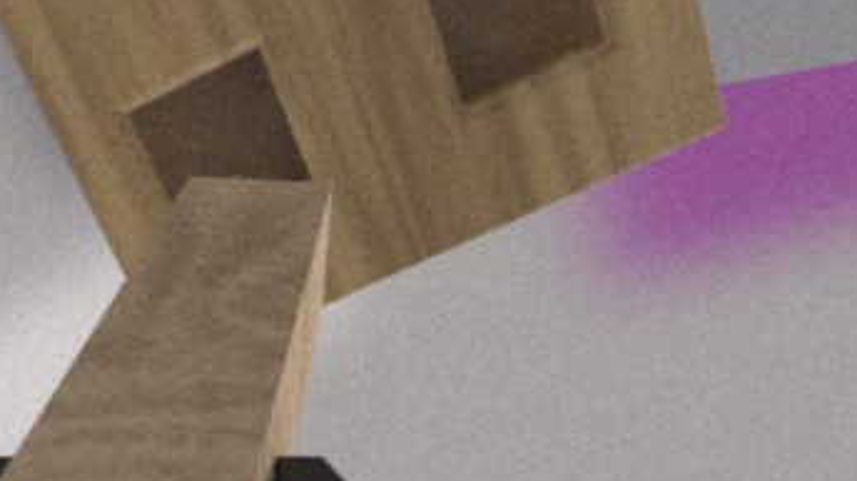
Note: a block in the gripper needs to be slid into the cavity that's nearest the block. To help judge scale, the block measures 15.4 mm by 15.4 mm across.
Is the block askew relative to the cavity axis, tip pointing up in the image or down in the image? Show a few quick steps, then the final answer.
Tip at [257, 248]
30 mm back along its center line: [212, 363]
If it were straight, that would be at [286, 336]
The difference has a component of 29.8 px down in the image
At about 10.72 px/mm, that's 29.8 / 10.72 = 2.8 mm
Its tail end leans asin(2.8 / 30) = 5° that way, so its tip points up in the image
Answer: up
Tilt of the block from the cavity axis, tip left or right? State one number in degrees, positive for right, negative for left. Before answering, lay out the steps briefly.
Tip at [257, 248]
30 mm back along its center line: [212, 363]
If it were straight, that would be at [286, 336]
The difference has a component of 71.6 px left
At about 11.26 px/mm, that's 71.6 / 11.26 = 6.4 mm
Its tail end leans asin(6.4 / 30) = 12° that way, so its tip points right
Answer: +12
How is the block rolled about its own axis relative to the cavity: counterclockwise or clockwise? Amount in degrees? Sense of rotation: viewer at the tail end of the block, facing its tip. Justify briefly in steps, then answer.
Across its tip, its midline runs from [189, 244] to [326, 252]
Matched to the cavity, that would run from [196, 272] to [322, 223]
So it's rolled about 26° clockwise
Answer: clockwise, 26°
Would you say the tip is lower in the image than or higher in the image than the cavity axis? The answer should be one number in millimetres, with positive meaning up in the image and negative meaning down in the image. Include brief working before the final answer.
Tip at [257, 248], cavity at [222, 149]
Gap along the axis ≈ 29.2 mm
Pushed straight in, it lands at [239, 192]
Its miss has a component of 42.9 px down in the image
Scale that way ≈ 7.65 px/mm
Offset = 42.9 / 7.65 = 5.6 mm
Answer: -5.6
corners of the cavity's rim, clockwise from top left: [126, 114], [259, 47], [314, 183], [187, 244]
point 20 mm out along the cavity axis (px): [231, 180]
